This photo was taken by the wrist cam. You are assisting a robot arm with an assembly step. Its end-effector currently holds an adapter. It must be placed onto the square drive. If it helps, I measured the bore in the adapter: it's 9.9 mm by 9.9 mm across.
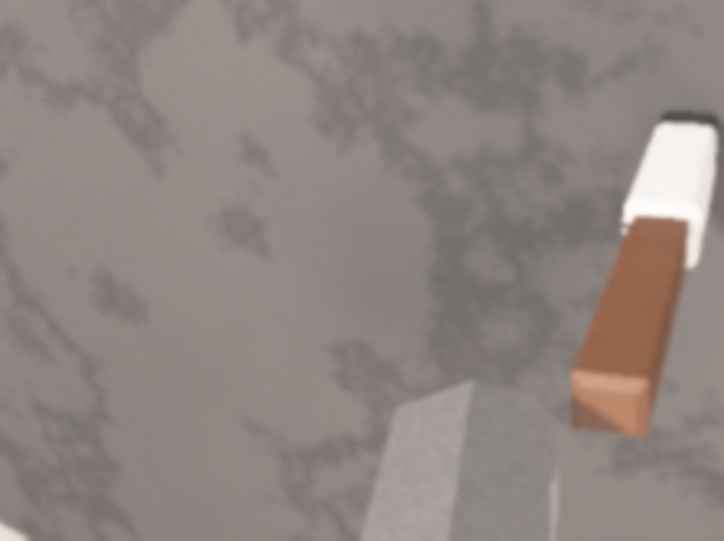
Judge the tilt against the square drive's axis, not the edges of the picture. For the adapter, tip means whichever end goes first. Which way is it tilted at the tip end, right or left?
left
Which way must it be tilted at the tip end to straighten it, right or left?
right
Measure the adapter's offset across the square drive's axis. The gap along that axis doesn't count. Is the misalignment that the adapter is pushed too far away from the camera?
Yes
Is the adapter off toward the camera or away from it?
away
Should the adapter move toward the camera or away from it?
toward
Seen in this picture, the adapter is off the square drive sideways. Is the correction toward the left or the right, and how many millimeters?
Toward the right, 12 mm
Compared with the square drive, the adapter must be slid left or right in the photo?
Right
